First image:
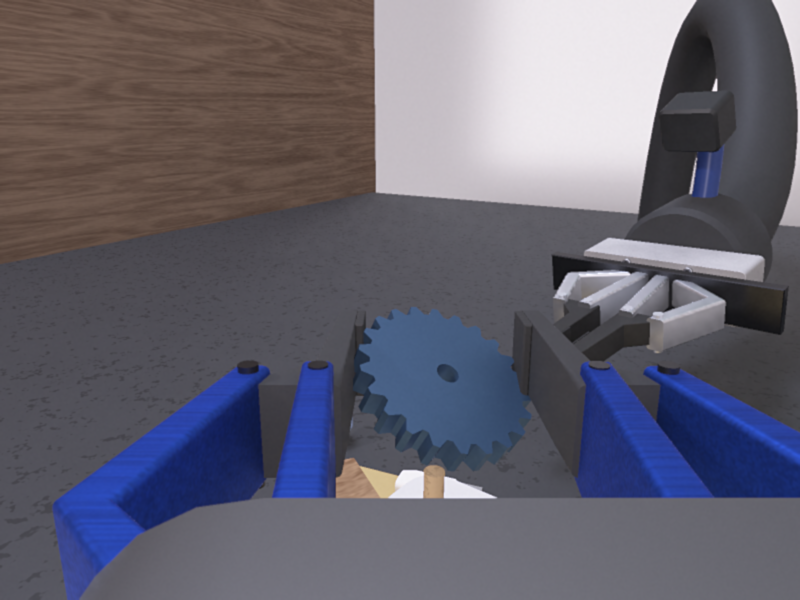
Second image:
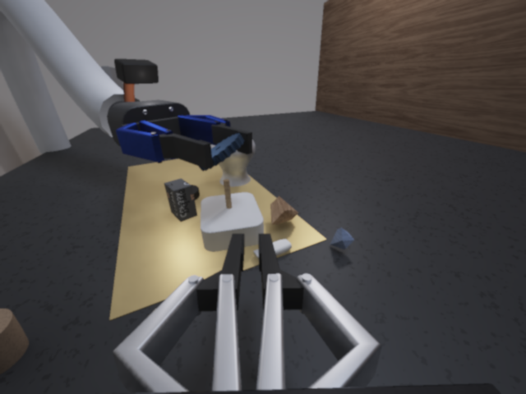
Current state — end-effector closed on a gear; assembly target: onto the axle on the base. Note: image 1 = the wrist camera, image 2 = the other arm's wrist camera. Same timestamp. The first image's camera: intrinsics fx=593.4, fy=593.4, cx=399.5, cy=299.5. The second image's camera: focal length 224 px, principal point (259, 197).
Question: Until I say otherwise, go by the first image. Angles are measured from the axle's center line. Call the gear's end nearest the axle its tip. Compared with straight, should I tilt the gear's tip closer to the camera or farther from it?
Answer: Closer to the camera.

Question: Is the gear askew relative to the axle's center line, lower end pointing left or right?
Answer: left

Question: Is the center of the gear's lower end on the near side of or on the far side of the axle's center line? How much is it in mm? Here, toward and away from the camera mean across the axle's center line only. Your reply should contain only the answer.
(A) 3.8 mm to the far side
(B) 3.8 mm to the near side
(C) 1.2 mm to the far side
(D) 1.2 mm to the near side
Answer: D

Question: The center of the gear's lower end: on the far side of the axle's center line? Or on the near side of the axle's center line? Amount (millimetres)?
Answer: 1.2 mm to the near side

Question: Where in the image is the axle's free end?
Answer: (434, 471)

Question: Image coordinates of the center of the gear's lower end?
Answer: (436, 391)

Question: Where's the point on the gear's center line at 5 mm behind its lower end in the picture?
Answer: (443, 380)

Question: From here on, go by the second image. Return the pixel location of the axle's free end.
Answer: (226, 180)

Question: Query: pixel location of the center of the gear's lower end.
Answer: (222, 155)

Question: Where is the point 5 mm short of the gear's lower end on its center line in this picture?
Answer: (219, 151)

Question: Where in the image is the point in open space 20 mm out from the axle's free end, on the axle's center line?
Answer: (224, 162)

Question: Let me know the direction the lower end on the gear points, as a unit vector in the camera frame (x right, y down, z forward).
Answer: [0.53, 0.74, 0.42]

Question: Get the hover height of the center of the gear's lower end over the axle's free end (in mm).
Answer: 27.8

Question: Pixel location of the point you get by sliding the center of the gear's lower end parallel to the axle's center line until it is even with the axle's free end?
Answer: (225, 180)

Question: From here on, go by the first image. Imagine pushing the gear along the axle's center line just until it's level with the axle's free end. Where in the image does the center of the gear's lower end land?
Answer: (434, 473)

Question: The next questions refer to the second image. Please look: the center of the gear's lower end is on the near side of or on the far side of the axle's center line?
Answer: far side

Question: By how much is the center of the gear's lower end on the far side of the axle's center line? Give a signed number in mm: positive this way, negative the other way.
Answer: 0.9
